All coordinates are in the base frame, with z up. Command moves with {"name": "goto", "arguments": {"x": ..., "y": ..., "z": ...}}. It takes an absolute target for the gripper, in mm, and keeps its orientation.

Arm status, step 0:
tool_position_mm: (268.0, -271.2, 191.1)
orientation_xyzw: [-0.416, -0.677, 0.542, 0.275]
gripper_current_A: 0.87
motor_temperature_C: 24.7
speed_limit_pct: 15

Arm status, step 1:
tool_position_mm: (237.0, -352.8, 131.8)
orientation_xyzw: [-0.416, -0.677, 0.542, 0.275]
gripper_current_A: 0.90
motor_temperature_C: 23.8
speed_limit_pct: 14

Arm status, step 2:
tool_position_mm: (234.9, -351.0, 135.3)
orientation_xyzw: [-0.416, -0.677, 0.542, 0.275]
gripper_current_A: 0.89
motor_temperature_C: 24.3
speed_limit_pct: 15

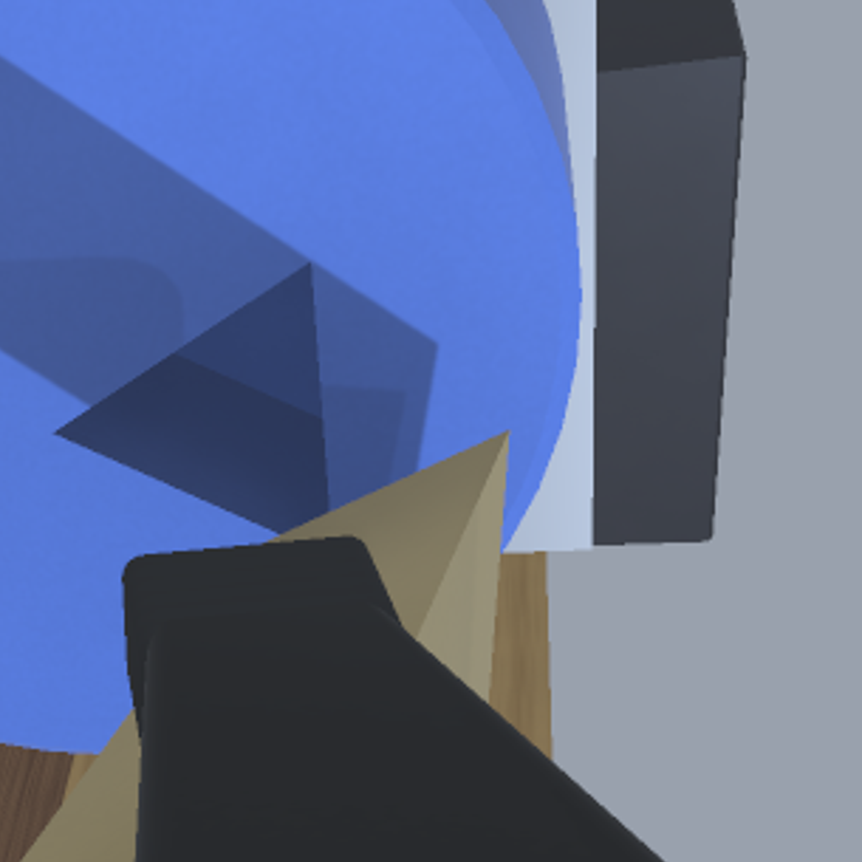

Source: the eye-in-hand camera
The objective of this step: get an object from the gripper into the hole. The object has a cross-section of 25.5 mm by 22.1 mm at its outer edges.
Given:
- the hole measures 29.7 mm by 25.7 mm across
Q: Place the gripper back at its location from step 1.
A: {"name": "goto", "arguments": {"x": 237.0, "y": -352.8, "z": 131.8}}
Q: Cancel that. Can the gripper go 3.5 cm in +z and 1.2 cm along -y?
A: {"name": "goto", "arguments": {"x": 234.9, "y": -363.0, "z": 170.3}}
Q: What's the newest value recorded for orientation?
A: [-0.416, -0.677, 0.542, 0.275]
